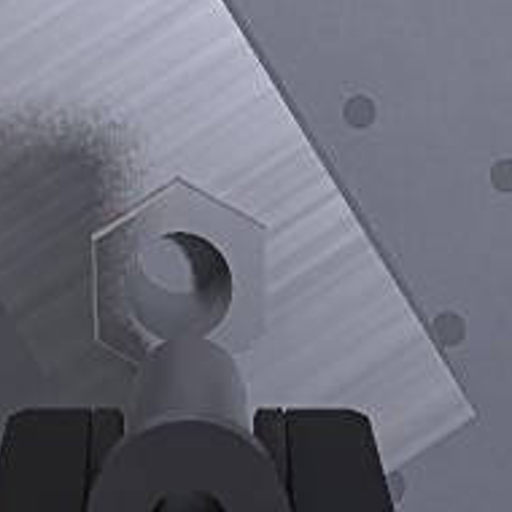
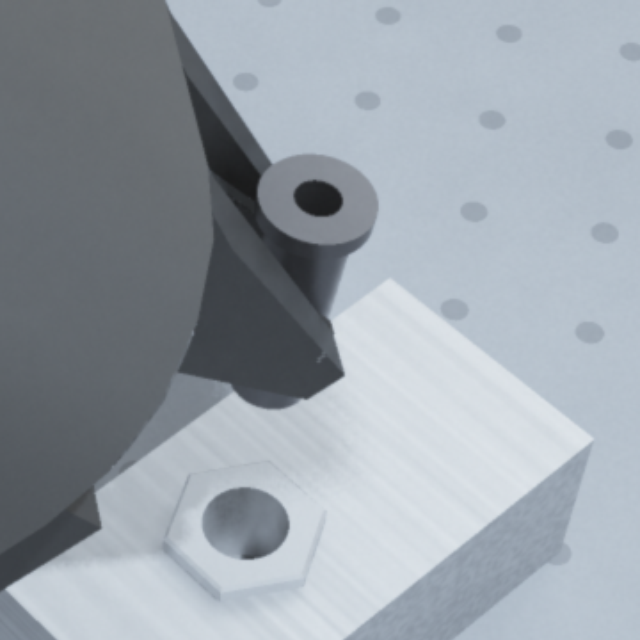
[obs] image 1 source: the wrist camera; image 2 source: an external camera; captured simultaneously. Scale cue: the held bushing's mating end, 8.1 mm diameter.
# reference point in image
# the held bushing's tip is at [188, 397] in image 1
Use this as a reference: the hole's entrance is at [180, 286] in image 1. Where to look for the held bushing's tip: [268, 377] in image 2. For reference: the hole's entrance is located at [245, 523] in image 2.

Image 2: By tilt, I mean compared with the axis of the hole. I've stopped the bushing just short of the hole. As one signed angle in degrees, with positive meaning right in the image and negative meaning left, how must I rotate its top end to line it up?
-7°
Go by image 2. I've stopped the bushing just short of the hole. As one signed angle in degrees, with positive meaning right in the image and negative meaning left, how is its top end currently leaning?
7°
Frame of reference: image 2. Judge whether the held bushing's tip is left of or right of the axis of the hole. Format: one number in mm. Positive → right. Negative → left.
1.2
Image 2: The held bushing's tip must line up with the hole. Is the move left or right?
Left
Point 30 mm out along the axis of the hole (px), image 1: [173, 427]
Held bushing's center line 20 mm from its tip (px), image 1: [188, 495]
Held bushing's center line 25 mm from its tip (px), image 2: [316, 205]
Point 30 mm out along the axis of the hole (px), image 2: [258, 354]
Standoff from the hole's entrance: 27.3 mm
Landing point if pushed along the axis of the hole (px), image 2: [255, 529]
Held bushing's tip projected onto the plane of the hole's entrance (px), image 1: [191, 276]
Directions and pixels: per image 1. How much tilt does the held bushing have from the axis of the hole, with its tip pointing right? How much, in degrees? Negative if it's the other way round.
0
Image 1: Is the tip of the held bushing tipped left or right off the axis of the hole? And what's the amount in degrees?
0 degrees
